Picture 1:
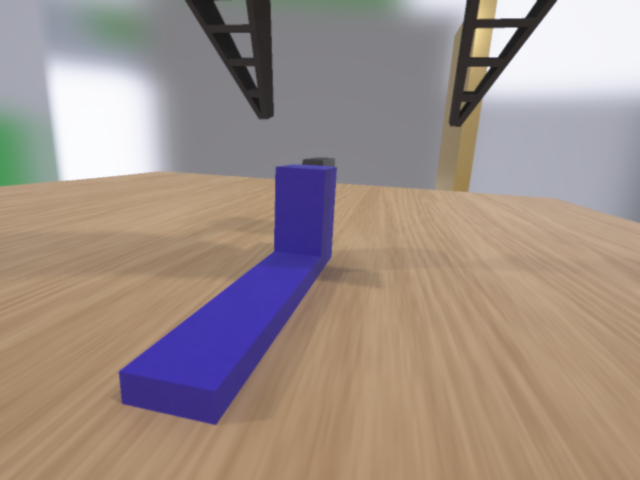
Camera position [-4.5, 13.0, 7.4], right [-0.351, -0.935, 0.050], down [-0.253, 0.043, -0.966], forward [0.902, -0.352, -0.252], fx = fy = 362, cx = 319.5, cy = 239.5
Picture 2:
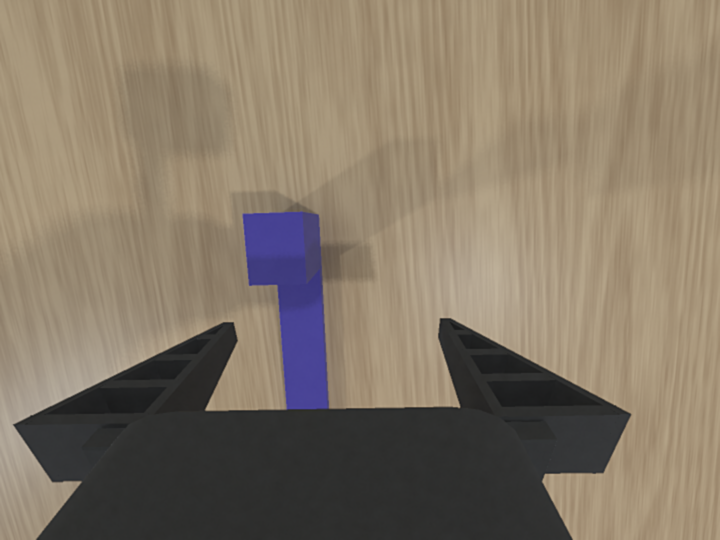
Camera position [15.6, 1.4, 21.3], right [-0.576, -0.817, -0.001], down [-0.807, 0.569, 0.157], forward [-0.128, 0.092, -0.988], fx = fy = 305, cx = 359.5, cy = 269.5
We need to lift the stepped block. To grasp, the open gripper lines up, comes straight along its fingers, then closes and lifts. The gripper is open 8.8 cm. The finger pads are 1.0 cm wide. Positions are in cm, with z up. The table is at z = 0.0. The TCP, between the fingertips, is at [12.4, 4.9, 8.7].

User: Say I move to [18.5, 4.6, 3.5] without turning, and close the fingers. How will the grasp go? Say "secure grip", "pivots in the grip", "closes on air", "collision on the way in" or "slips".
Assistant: secure grip

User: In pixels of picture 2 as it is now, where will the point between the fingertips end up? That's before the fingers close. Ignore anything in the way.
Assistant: [284, 212]
